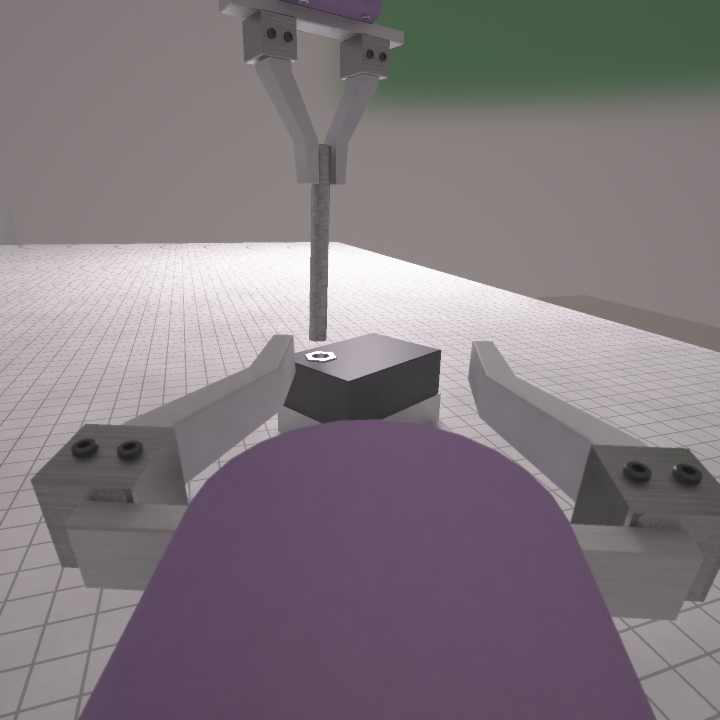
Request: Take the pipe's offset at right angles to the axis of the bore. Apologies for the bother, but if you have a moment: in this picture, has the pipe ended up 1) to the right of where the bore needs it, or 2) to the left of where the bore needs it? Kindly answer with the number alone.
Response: 2
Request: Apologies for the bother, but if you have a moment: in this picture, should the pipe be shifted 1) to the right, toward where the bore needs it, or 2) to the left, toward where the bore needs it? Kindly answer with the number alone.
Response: 1
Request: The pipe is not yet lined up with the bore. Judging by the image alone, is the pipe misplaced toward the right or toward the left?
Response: Toward the left
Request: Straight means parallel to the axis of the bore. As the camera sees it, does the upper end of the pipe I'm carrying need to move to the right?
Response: No
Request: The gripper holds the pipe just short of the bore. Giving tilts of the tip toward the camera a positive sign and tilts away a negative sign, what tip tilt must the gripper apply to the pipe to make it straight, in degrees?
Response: -3°
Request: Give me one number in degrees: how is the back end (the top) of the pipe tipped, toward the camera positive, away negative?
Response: -3°
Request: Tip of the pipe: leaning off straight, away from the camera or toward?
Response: Toward
